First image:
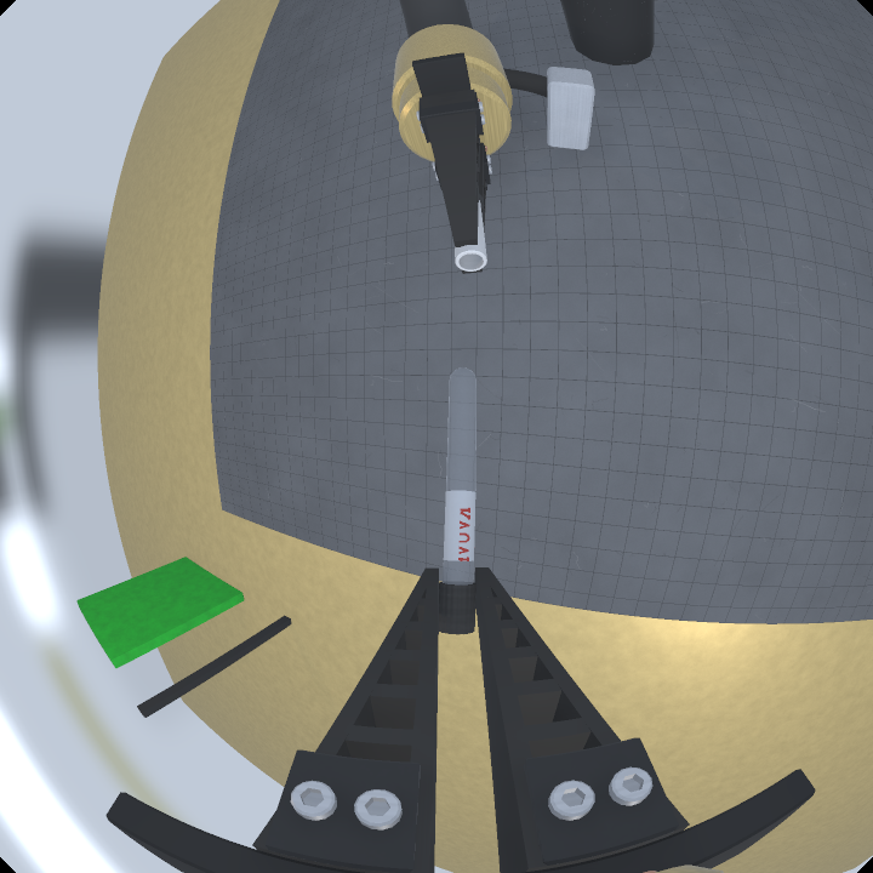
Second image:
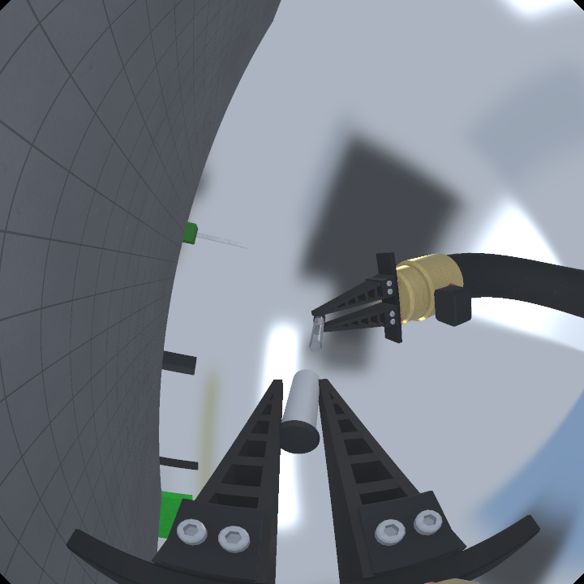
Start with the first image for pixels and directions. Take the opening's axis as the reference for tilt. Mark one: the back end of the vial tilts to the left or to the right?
left
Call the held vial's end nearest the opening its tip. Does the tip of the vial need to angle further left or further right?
Further left
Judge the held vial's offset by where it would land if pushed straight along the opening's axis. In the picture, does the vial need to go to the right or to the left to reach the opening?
It needs to go to the right.
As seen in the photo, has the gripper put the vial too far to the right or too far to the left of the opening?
It has put it too far to the left.
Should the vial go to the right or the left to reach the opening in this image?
The right
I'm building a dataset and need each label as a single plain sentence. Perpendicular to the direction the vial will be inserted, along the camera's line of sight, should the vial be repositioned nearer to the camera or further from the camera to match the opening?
It should be repositioned further from the camera.
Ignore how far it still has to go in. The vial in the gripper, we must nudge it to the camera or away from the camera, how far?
Away from the camera, 1.3 mm.
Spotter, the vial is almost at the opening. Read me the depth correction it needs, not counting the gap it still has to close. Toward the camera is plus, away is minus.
-1.3 mm
